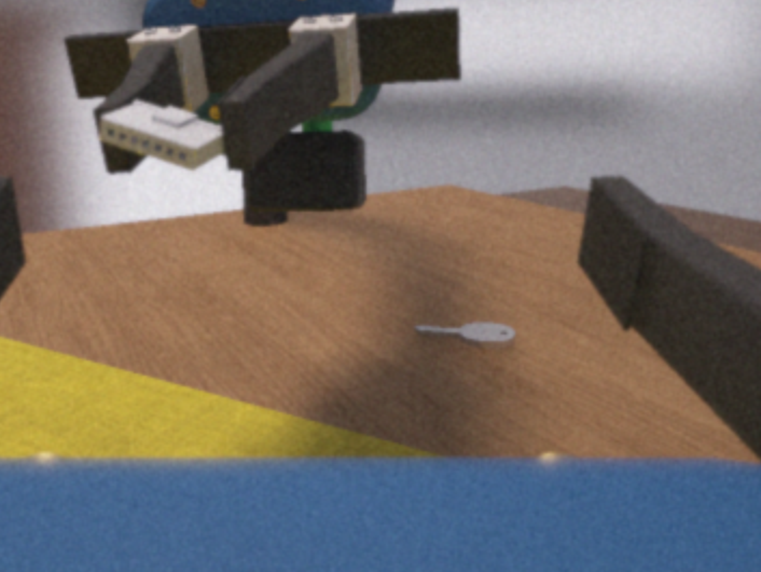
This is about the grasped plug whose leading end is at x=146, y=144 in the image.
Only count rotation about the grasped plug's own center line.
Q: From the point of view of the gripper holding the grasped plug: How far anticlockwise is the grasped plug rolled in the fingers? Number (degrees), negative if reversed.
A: 17
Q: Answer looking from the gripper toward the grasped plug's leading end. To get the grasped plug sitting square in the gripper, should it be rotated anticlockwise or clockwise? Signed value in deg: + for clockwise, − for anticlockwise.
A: 17
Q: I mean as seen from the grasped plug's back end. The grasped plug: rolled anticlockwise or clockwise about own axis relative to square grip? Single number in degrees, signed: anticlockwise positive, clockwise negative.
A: 17
